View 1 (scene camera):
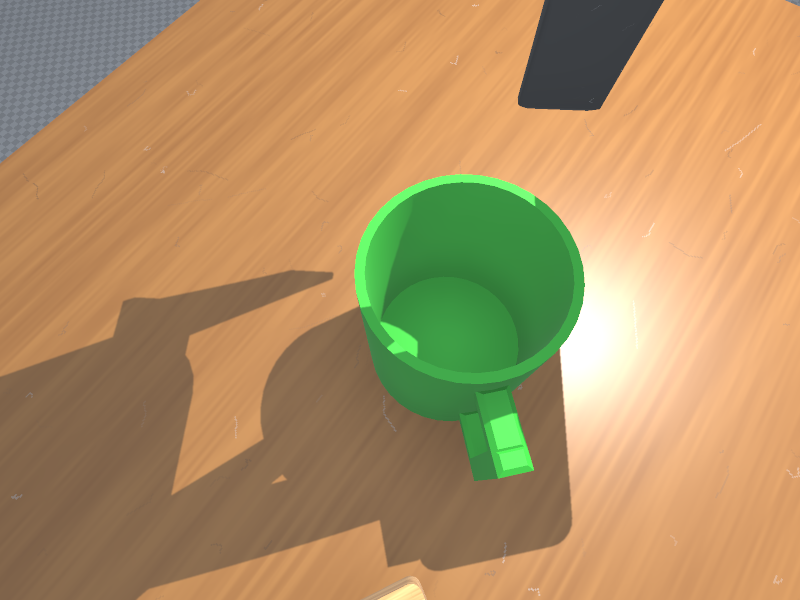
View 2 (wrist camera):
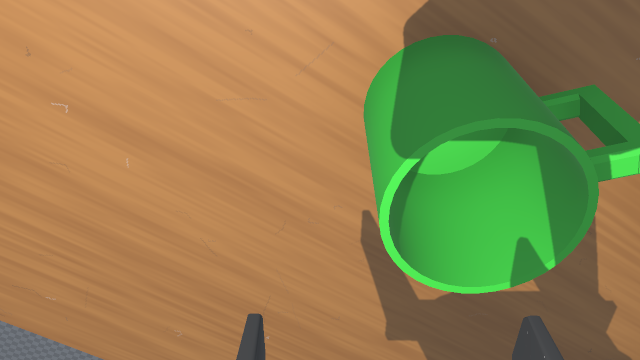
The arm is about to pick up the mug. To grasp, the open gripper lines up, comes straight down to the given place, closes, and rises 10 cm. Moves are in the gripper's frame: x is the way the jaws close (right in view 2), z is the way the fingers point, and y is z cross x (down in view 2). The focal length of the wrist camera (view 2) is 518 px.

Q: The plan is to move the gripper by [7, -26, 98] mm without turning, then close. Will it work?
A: No.
